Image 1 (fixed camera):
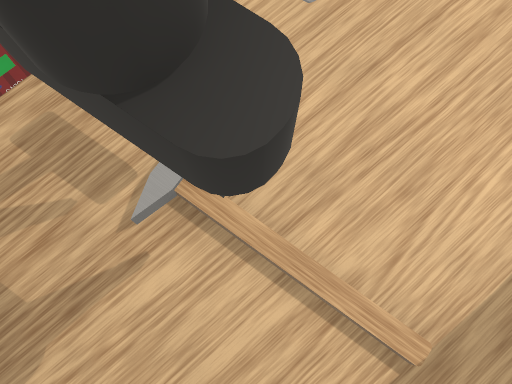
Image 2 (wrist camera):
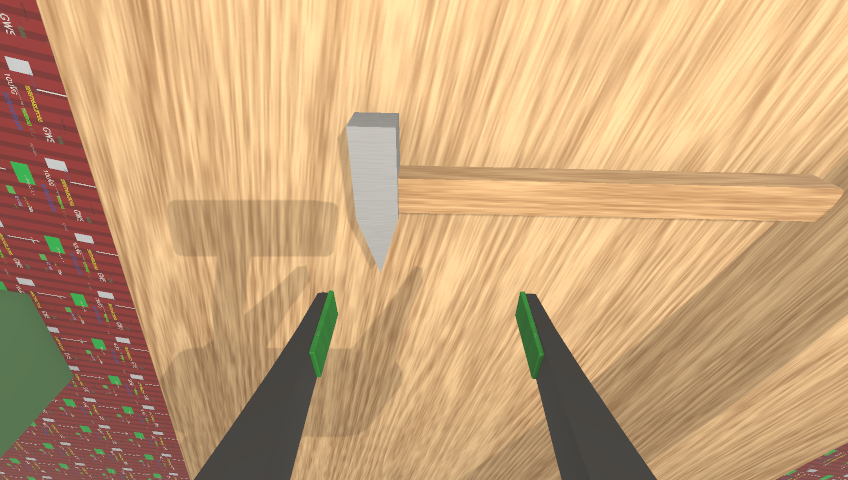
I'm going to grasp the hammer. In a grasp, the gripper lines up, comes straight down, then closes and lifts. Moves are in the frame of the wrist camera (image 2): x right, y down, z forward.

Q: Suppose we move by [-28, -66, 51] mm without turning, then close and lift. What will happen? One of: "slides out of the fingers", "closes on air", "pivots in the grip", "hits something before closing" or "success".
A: success

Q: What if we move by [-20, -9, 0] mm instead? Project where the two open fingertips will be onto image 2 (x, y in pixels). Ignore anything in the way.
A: [278, 275] and [458, 276]

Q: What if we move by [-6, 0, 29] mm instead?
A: [339, 290] and [485, 291]
